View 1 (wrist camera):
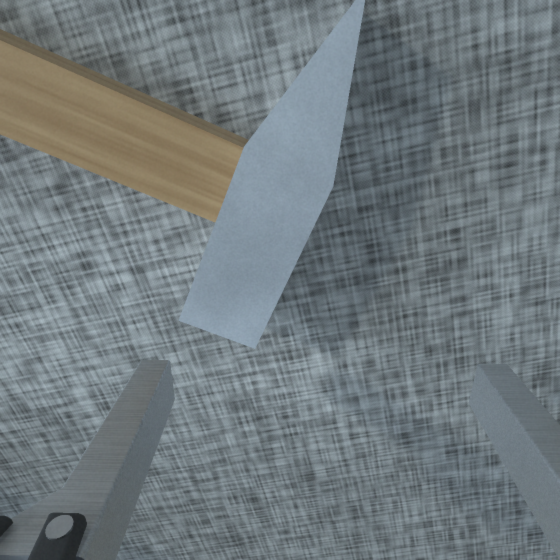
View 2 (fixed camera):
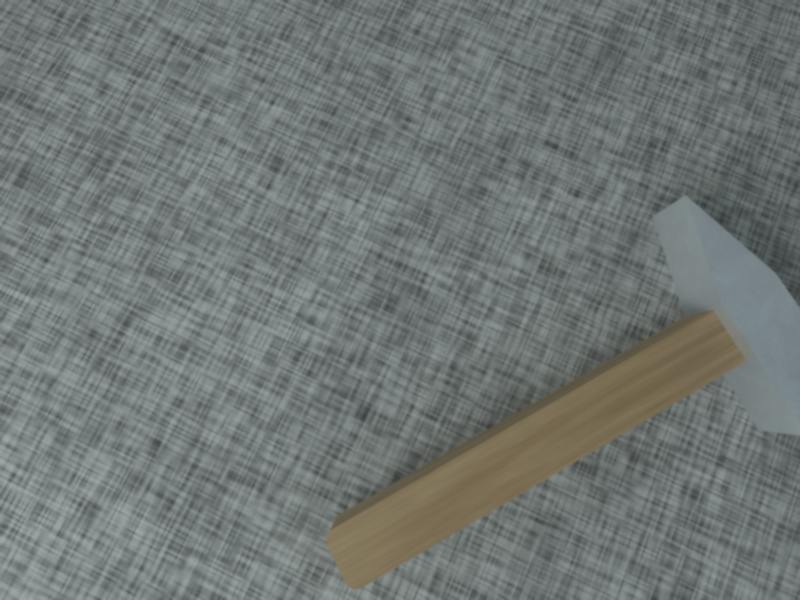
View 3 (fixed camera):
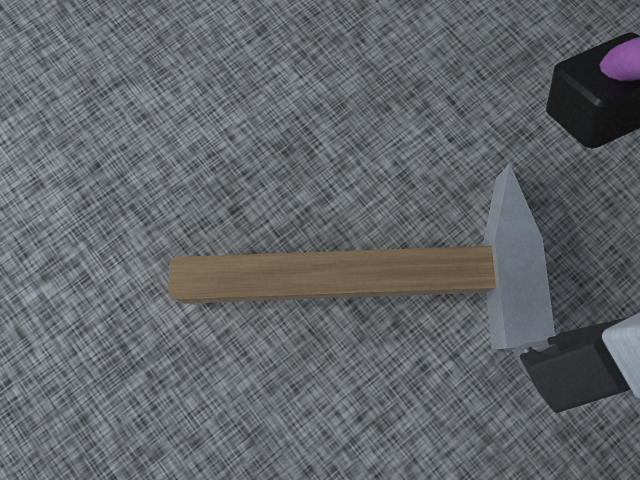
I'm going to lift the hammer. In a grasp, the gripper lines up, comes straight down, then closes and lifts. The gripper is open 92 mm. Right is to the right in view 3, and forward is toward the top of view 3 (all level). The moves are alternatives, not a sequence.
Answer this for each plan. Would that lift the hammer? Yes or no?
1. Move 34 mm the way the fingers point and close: No
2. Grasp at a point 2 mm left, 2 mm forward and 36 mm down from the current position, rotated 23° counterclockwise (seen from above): No
